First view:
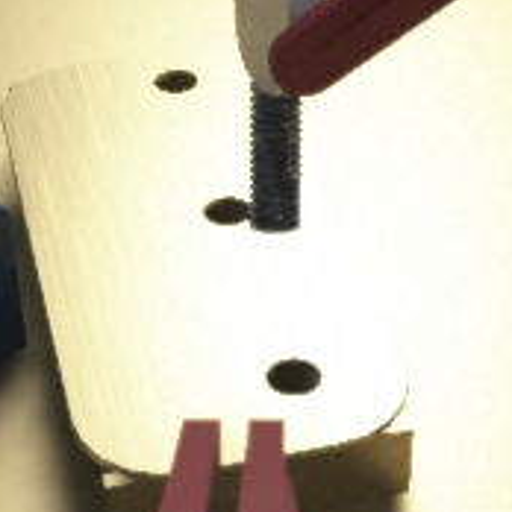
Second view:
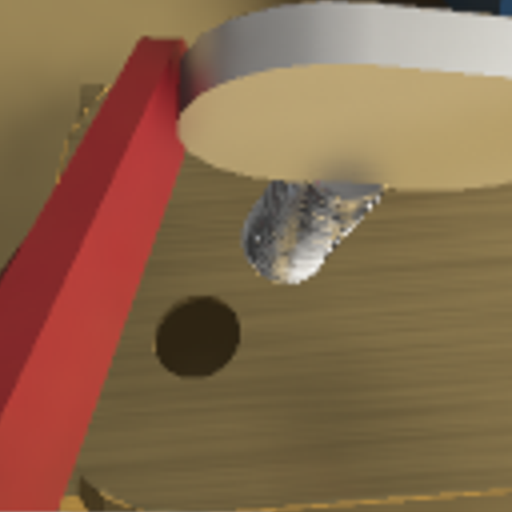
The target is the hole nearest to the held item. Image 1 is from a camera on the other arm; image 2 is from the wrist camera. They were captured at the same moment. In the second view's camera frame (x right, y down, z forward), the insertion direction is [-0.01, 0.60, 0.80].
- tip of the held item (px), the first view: (274, 227)
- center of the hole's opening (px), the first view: (293, 376)
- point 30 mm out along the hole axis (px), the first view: (293, 248)
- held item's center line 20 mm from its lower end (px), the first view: (275, 118)
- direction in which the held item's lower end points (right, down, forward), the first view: [-0.01, 0.95, 0.32]
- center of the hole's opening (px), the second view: (197, 336)
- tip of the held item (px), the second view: (282, 241)
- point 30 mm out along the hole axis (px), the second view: (162, 232)
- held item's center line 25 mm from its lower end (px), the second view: (347, 159)
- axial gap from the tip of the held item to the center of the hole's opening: 25.4 mm
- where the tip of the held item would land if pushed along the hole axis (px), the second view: (299, 327)
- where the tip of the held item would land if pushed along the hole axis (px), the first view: (275, 333)

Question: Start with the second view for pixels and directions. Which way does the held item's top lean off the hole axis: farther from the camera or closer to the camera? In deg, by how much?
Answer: 10.6° closer

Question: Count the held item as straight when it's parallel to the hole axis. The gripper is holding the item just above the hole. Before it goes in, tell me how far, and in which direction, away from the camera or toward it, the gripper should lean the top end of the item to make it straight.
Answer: 10.6 degrees, away from the camera

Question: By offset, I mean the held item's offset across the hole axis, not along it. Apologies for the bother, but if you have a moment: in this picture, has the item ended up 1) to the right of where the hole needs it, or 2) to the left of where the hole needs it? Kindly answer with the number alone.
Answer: 1

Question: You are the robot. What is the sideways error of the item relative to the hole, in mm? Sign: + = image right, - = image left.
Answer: +12.3 mm
